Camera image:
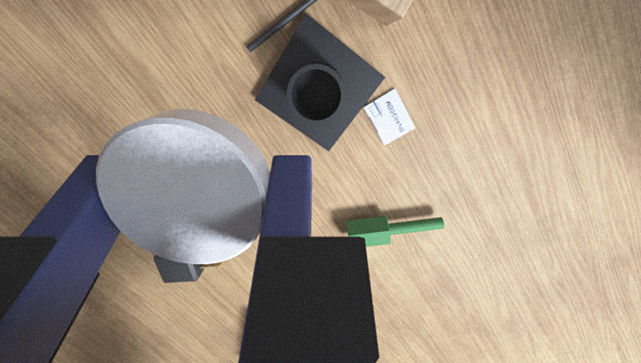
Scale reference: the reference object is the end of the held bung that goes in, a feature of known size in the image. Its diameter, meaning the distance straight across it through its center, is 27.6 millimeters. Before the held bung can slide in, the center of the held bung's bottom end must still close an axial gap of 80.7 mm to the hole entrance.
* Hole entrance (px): [316, 95]
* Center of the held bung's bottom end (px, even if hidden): [220, 157]
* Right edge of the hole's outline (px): [341, 96]
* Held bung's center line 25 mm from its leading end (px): [187, 196]
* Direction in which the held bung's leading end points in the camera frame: [0.00, -0.44, 0.90]
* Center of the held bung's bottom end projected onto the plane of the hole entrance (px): [269, 109]

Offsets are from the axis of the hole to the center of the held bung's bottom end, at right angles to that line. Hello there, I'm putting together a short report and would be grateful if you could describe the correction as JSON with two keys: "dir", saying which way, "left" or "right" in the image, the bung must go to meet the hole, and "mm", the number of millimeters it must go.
{"dir": "right", "mm": 27}

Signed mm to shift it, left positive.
-27 mm

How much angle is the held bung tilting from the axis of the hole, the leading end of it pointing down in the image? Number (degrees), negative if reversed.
-1

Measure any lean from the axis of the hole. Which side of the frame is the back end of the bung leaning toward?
Right

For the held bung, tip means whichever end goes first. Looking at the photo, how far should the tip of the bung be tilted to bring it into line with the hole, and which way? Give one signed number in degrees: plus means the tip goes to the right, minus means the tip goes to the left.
2°

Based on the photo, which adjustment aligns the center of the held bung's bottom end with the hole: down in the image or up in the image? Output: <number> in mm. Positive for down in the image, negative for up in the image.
-8
